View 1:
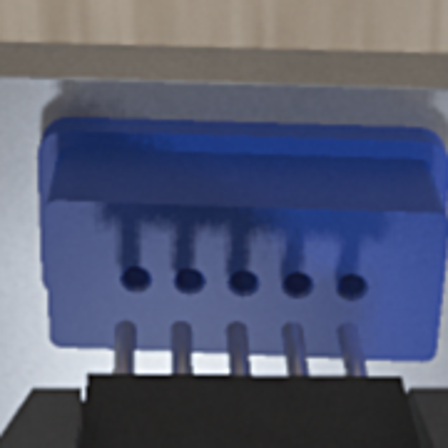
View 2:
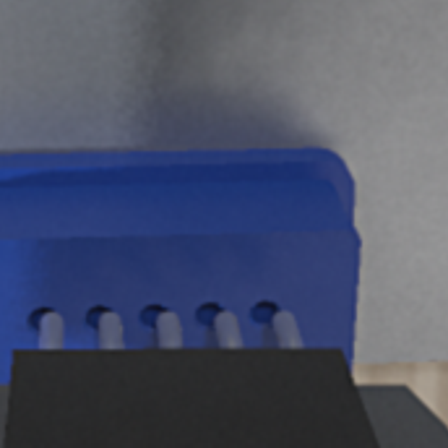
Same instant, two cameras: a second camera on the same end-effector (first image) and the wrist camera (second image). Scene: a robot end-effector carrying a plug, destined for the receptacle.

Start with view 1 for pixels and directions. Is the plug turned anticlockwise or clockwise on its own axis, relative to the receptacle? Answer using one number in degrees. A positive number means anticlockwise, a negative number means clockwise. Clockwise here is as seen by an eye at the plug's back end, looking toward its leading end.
0
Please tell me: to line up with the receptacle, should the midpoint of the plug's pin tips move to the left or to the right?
right
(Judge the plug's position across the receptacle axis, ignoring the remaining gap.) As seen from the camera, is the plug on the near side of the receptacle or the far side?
far
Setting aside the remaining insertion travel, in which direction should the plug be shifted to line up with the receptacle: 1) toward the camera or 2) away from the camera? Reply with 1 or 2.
1
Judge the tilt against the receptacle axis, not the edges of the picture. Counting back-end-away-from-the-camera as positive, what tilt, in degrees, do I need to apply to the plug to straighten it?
-3 degrees
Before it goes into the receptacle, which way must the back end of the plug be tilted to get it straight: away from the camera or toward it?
The back end must be tilted 3° toward the camera.
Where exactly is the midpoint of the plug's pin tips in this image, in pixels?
[236, 329]
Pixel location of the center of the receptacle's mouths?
[243, 283]
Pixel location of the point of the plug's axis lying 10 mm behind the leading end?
[244, 425]
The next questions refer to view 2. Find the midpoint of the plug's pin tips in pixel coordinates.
[167, 322]
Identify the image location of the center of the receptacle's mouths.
[154, 318]
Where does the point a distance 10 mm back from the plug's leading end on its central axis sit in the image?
[179, 402]
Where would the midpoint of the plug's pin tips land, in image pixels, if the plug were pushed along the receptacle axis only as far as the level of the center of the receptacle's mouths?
[163, 296]
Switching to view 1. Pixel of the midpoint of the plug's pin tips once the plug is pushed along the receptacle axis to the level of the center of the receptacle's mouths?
[235, 302]
